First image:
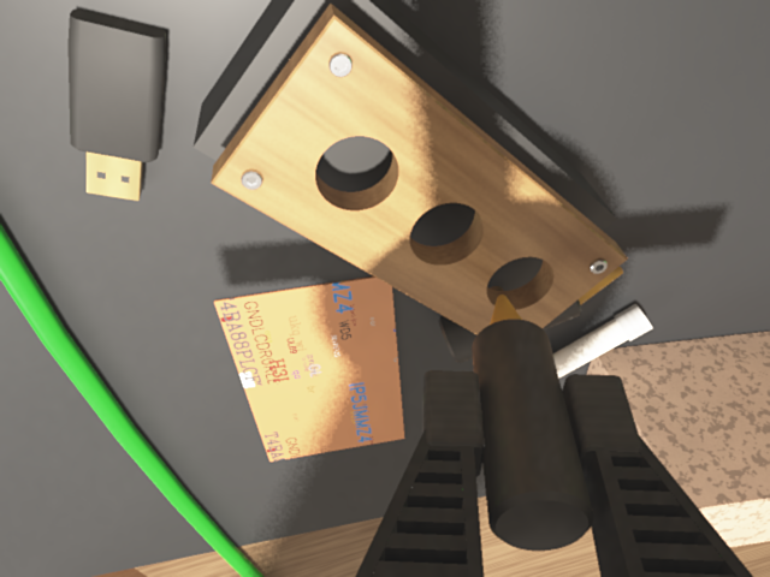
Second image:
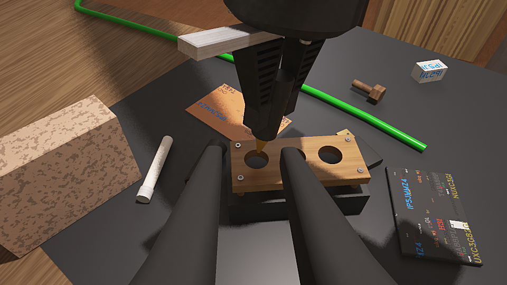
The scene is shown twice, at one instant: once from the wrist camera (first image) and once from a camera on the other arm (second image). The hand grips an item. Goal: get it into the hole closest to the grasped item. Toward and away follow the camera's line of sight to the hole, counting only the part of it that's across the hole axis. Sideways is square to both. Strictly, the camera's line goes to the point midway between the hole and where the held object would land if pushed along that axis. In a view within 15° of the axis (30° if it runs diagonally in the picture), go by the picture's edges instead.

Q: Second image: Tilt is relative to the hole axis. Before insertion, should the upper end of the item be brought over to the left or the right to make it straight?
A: left
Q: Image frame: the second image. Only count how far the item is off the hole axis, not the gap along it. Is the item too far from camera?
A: Yes
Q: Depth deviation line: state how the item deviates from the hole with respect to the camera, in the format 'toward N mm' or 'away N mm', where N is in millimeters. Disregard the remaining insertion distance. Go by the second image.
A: away 5 mm
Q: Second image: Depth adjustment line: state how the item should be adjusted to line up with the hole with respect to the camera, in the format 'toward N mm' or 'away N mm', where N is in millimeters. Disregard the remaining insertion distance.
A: toward 5 mm
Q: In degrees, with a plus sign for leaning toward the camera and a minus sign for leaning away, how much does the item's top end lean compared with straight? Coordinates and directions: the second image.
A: -6°
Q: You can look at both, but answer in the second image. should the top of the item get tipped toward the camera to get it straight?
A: yes
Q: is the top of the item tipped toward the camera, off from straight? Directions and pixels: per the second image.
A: no
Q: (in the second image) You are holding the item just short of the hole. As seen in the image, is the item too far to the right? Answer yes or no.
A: Yes
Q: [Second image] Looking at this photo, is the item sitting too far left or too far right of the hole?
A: It's sitting too far right.
